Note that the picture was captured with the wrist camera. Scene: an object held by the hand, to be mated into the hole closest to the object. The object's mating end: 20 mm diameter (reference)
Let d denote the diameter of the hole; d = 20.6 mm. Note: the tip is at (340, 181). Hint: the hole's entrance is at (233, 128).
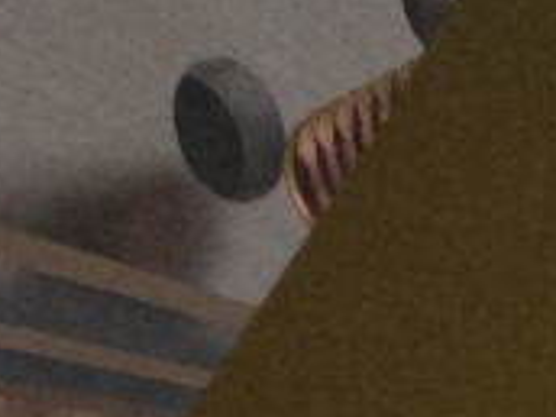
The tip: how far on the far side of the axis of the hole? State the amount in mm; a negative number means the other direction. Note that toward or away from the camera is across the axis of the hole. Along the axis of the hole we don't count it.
0
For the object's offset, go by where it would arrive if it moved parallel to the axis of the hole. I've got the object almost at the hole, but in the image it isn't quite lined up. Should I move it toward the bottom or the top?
top
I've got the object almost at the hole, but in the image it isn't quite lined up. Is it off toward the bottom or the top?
bottom
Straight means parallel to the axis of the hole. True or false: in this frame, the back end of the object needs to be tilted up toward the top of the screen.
False
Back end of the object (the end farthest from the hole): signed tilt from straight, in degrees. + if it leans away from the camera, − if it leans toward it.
-7.8°
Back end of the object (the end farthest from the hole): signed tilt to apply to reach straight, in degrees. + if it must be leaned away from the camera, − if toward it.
7.8°
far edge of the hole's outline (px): (281, 116)
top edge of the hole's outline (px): (209, 56)
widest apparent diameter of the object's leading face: 137 px
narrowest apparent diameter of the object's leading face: 99 px
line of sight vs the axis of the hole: 50.9°
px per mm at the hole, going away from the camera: 5.1
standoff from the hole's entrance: 13 mm
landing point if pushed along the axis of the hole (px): (260, 206)
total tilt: 10.7°
